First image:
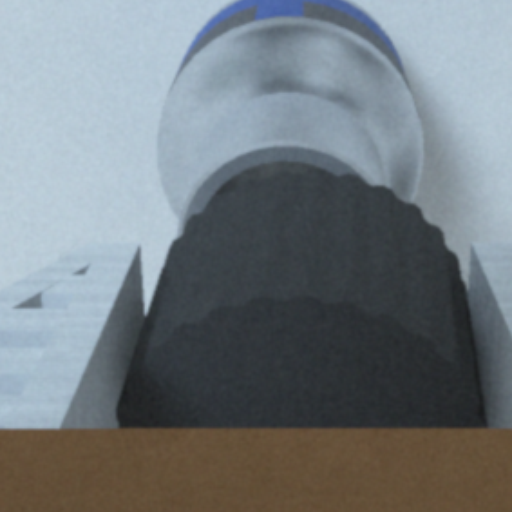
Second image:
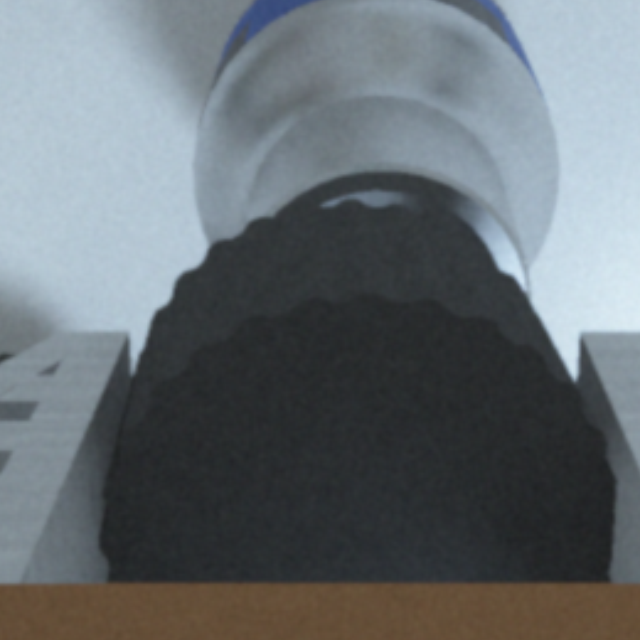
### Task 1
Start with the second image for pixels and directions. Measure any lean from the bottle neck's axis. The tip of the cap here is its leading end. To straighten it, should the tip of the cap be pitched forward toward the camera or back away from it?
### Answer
The tip should be pitched forward toward the camera.
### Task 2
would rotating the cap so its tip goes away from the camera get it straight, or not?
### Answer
no
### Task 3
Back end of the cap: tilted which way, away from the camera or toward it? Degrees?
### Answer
Toward the camera, 6°
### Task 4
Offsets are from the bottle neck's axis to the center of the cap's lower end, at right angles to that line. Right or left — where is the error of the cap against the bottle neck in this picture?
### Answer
Left
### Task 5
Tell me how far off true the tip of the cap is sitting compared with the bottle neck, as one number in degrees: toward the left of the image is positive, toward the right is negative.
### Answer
3°
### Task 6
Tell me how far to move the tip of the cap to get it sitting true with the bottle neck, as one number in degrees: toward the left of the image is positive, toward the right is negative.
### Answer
-3°
